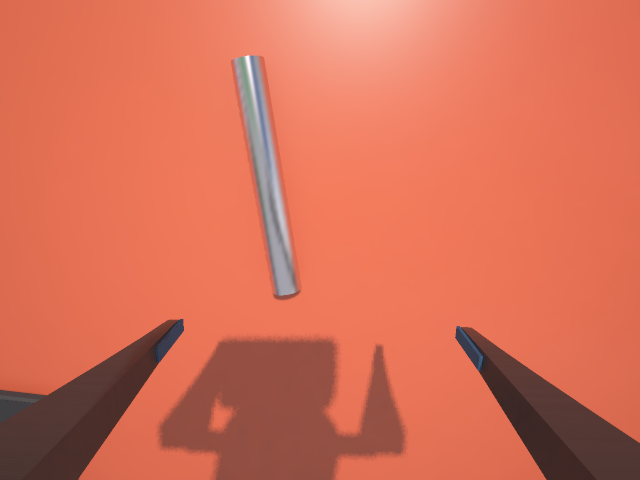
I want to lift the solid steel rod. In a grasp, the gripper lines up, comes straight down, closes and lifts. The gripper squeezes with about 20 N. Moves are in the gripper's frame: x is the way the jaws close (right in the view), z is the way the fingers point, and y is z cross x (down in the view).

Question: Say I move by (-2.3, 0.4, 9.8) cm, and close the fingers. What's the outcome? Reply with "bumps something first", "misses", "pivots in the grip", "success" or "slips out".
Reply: slips out
